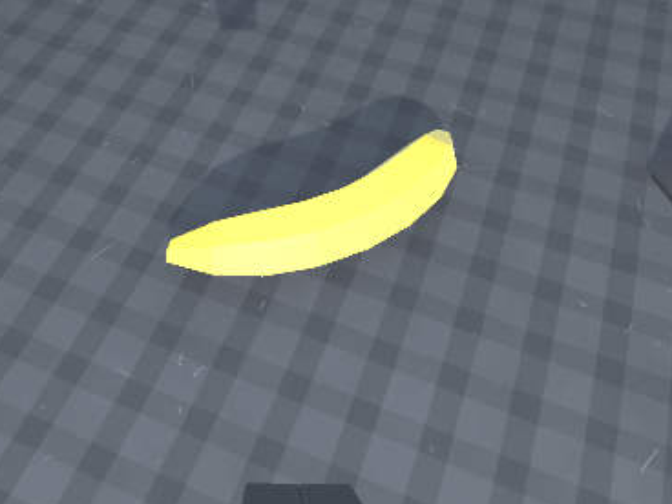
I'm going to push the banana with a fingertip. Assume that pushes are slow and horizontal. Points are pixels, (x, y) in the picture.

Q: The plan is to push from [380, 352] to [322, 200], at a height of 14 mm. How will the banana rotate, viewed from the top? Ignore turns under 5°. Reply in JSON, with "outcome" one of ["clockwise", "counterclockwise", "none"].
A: {"outcome": "clockwise"}

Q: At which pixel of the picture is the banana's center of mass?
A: [340, 212]

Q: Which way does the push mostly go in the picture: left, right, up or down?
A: up
